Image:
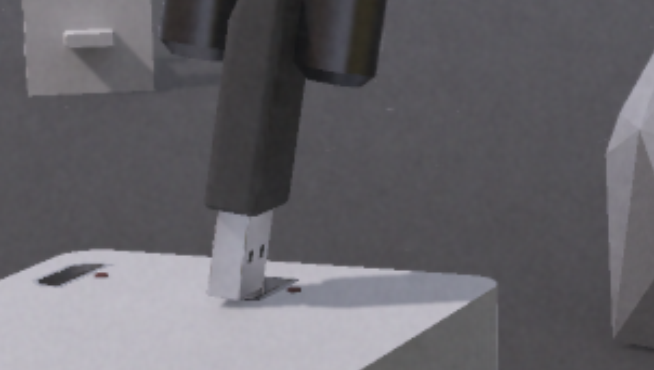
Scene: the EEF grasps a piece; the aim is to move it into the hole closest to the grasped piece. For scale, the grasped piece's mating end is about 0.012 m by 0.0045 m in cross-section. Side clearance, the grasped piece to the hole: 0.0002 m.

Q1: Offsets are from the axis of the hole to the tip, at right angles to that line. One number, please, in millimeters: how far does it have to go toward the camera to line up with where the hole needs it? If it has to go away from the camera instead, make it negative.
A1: -5.6 mm
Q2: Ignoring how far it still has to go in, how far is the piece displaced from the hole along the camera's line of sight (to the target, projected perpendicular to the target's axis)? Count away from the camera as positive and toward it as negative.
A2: -5.6 mm
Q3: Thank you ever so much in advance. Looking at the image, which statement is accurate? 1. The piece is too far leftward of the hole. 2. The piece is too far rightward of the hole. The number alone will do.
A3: 1
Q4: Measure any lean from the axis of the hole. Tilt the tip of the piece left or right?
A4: Right
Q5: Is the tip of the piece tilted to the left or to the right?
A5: The tip is tilted to the left.
